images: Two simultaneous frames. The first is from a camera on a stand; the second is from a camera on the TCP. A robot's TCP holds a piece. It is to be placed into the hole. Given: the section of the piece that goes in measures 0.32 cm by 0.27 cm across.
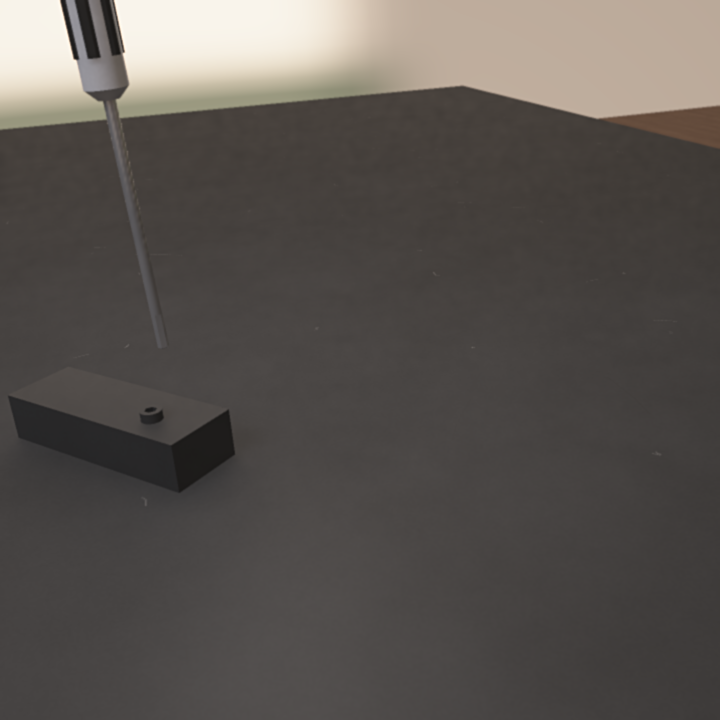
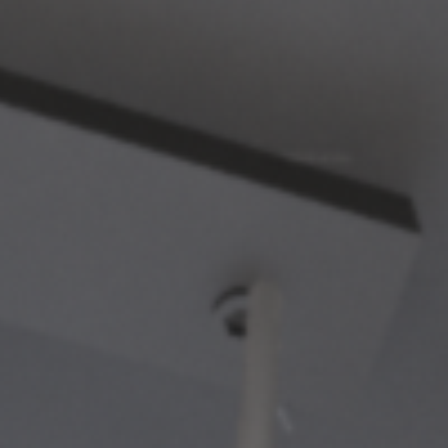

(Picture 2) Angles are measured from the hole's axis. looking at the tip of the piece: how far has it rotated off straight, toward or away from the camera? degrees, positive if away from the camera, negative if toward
-2°
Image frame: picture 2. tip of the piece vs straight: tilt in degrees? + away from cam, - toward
-2°
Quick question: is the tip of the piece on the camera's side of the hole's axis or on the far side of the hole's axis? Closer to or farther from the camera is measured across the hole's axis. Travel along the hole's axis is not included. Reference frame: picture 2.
Camera's side
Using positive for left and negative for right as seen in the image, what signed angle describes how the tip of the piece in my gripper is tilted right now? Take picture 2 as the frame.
-2°
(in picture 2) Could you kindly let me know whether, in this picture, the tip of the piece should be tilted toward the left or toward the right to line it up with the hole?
The tip should be tilted toward the left.
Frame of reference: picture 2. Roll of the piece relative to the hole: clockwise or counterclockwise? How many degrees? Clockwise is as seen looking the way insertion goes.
Unclear from this view: somewhere between 19° clockwise and 13° counterclockwise. A closer look or another angle would help.
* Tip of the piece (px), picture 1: (163, 346)
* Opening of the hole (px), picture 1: (150, 409)
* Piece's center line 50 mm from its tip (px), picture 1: (124, 166)
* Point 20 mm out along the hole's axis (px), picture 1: (138, 343)
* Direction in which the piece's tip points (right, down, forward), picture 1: [0.10, 0.90, 0.42]
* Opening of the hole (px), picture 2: (241, 323)
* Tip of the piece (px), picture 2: (264, 293)
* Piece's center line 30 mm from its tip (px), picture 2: (257, 421)
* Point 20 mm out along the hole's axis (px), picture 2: (240, 393)
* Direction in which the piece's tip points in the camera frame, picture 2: [0.06, -0.47, 0.88]
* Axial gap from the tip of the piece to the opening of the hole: 15 mm
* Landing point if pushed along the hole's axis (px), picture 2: (263, 246)
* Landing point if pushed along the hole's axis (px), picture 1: (172, 396)
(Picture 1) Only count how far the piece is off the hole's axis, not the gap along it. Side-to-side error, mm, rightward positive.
6 mm
